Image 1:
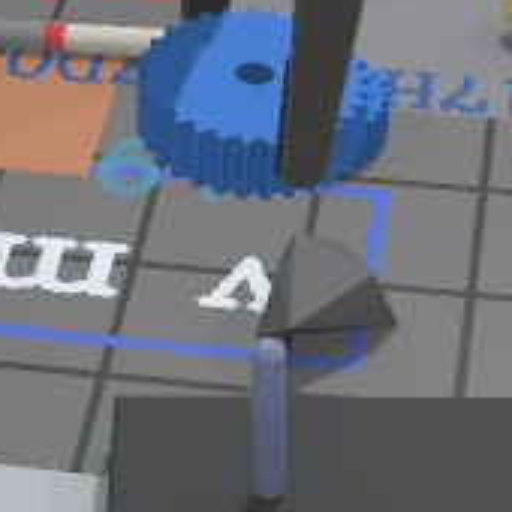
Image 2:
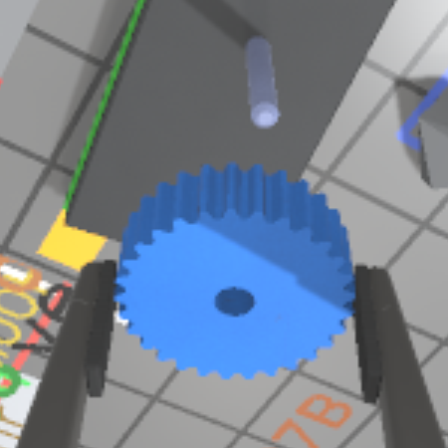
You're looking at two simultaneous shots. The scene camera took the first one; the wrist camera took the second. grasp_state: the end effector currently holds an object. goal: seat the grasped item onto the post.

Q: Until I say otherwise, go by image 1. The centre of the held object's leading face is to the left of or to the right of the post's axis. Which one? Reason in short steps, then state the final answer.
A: Leading end at (249, 128), post at (268, 343)
Gap along the axis ≈ 57.7 mm
Pushed straight on, it lands at (252, 381)
Its miss has a component of 15.9 px to the left
Scale that way ≈ 5.42 px/mm
Offset = 15.9 / 5.42 = 2.9 mm
Answer: Left
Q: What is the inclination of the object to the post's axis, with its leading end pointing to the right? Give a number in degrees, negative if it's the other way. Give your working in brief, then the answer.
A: Leading end at (249, 128)
10 mm back along its center line: (253, 81)
If it were straight, that would be at (248, 81)
The difference has a component of 5.1 px to the right
At about 5.93 px/mm, that's 5.1 / 5.93 = 0.9 mm
Its back end leans asin(0.9 / 10) = 5° that way, so its leading end points to the left
Answer: -5
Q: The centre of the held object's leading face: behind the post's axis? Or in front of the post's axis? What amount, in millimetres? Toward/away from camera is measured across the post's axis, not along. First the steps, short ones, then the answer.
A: Image 1: leading end at (249, 128), post at (268, 343)
Image 2: leading end at (235, 252), post at (265, 118)
Let g be the gap along the axis, d the offset away from image 1's camera, and s the offset to the right in image 1
s ≈ -2.9 mm
In image 1 it looks 36.5 mm out along the axis: 0.75 g + 0.66 d = 36.5
In image 2 it looks -7.6 mm across the axis (right is positive): 0.88 d - 0.48 s = -7.6
Solving: g = 57.7 mm, d = -10.2 mm
Answer: 10.2 mm in front
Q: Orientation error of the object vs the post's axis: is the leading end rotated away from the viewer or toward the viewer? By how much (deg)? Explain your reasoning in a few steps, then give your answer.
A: If it were straight, the object would be seen about 53° from end-on
It's seen about 53° from end-on
Its back end leans 53 - 53 = 0°
Answer: 0°
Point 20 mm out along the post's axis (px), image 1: (267, 260)
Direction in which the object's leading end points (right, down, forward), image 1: [-0.03, 0.82, 0.57]
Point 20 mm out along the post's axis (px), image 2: (270, 165)
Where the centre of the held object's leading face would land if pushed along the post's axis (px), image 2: (228, 93)
